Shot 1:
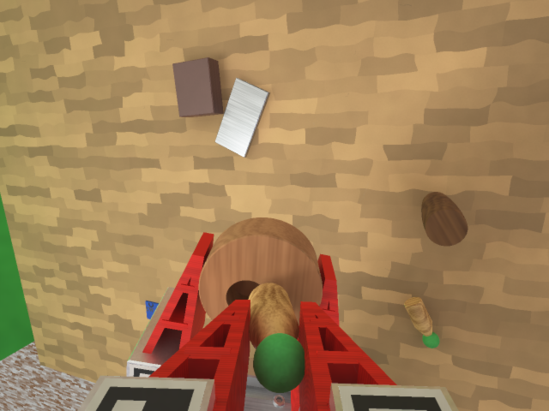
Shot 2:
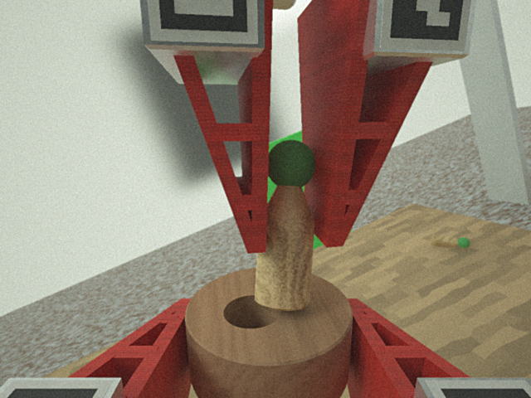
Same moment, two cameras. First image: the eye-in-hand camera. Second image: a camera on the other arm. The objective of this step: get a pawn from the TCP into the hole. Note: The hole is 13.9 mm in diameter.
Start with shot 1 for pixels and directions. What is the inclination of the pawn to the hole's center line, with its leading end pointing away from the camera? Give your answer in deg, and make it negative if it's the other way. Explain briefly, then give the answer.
Leading end at x=268, y=302
30 mm back along its center line: x=278, y=352
If it were straight, that would be at x=263, y=376
The difference has a component of 22.3 px toward the camera
At about 3.28 px/mm, that's 22.3 / 3.28 = 6.8 mm
Its tail end leans asin(6.8 / 30) = 13° that way, so its leading end points away from the camera
Answer: 13
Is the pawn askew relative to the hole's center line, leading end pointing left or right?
Left
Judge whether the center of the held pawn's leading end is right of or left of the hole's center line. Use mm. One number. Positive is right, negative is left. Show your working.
Leading end at x=268, y=302, hole at x=246, y=298
Gap along the axis ≈ 1.7 mm
Pushed straight in, it lands at x=268, y=299
Its miss has a component of 22.1 px right
Scale that way ≈ 2.98 px/mm
Offset = 22.1 / 2.98 = 7.4 mm
Answer: 7.4
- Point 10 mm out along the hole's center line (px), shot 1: x=243, y=317
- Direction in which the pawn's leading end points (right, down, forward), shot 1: [-0.11, -0.11, 0.99]
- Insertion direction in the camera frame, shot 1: [0.01, -0.32, 0.95]
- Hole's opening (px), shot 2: x=252, y=310
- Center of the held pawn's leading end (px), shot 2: x=281, y=301
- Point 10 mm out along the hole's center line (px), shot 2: x=251, y=273
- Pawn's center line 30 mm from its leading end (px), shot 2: x=289, y=180
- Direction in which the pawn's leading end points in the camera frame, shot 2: [-0.06, 1.00, 0.01]
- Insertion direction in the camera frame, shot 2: [0.01, 0.97, 0.25]
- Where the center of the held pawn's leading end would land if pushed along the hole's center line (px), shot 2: x=281, y=307
